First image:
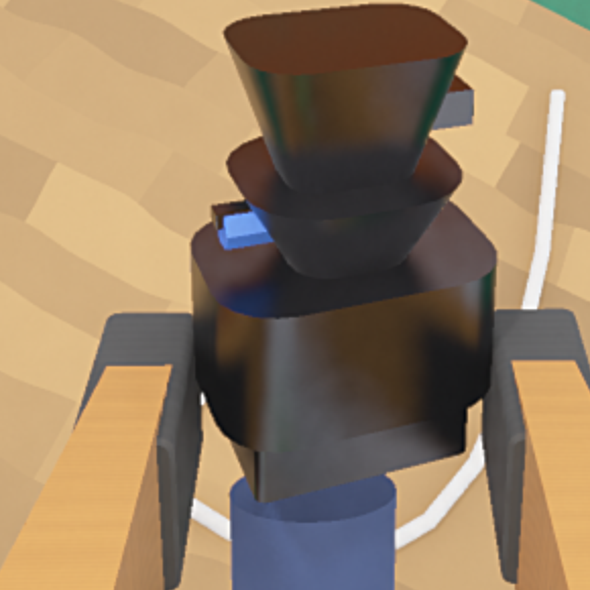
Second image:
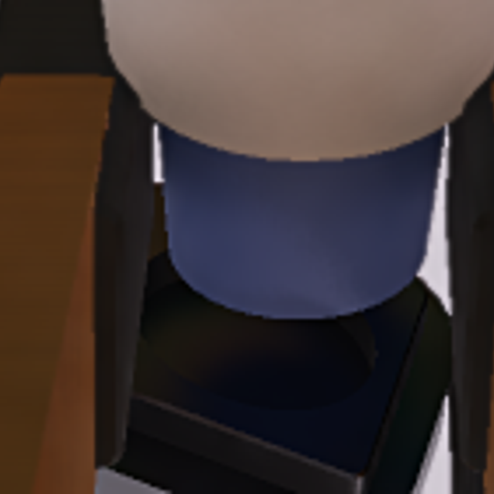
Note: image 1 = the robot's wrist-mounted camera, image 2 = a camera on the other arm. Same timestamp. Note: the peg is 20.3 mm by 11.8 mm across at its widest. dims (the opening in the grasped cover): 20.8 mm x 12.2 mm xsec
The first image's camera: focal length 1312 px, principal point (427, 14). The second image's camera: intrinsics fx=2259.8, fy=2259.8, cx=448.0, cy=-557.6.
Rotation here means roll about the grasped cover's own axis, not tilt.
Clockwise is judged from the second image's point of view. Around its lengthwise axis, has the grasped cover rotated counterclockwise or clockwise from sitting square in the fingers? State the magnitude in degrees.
19 degrees clockwise

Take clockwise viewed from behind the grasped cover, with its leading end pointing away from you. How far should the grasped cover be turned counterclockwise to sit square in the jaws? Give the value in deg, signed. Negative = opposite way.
-19

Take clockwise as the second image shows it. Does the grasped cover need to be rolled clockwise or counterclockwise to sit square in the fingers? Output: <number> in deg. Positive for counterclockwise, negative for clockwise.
+19

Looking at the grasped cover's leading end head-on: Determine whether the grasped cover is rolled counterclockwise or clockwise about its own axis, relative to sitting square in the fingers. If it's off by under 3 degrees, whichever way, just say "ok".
Clockwise
